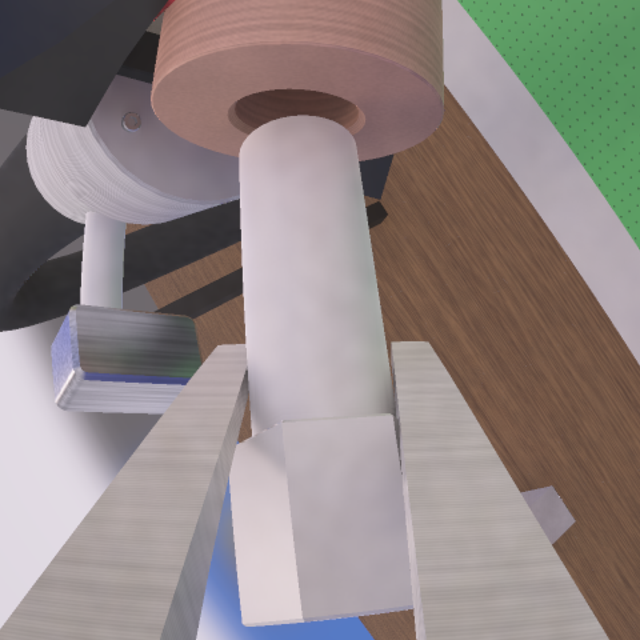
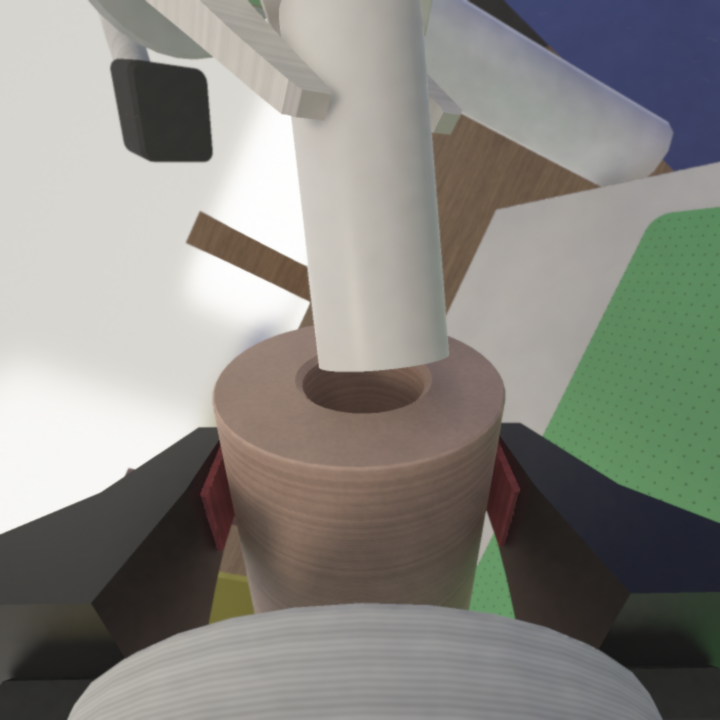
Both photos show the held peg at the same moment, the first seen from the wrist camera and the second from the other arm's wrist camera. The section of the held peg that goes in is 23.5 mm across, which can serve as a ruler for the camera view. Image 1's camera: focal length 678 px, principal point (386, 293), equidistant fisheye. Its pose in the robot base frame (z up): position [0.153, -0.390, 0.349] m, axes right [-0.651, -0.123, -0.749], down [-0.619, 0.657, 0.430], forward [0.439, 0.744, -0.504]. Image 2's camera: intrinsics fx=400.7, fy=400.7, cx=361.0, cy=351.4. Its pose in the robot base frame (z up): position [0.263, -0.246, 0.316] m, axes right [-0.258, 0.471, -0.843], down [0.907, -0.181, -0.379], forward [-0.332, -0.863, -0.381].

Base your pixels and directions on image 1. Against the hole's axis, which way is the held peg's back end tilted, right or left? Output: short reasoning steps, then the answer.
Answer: Tip at (298, 155)
50 mm back along its center line: (321, 395)
If it were straight, that would be at (288, 411)
The difference has a component of 30.0 px right
At about 5.71 px/mm, that's 30.0 / 5.71 = 5.3 mm
Its back end leans asin(5.3 / 50) = 6° that way, so its tip points left
Final answer: right
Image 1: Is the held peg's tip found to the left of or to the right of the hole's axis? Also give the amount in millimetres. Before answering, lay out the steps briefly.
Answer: Tip at (298, 155), hole at (296, 119)
Gap along the axis ≈ 5.5 mm
Pushed straight in, it lands at (299, 130)
Its miss has a component of 3.8 px right
Scale that way ≈ 5.05 px/mm
Offset = 3.8 / 5.05 = 0.8 mm
Final answer: right, 0.8 mm
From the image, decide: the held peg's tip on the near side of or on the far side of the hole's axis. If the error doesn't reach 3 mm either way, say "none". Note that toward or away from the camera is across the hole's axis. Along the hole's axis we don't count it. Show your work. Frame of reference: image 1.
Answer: Image 1: tip at (298, 155), hole at (296, 119)
Image 2: tip at (383, 359), hole at (363, 374)
Let g be the gap along the axis, d the offset away from image 1's camera, and s the offset to the right in image 1
s ≈ 0.8 mm
In image 1 it looks 7.2 mm out along the axis: 0.92 g + 0.4 d = 7.2
In image 2 it looks 2.8 mm out along the axis: 0.87 g - 0.4 d + 0.27 s = 2.8
Solving: g = 5.5 mm, d = 5.4 mm
Final answer: far side
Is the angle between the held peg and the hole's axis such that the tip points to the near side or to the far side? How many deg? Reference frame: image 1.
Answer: far side, 19 deg
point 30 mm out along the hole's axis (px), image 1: (288, 271)
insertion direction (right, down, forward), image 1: [0.01, -0.99, 0.16]
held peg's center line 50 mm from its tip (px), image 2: (355, 67)
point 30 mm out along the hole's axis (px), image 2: (362, 216)
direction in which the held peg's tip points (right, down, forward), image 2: [0.10, 0.99, 0.11]
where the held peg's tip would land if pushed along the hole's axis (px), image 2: (383, 385)
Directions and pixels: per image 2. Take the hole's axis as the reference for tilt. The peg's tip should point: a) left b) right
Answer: a
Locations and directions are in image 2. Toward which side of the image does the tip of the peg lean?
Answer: Right
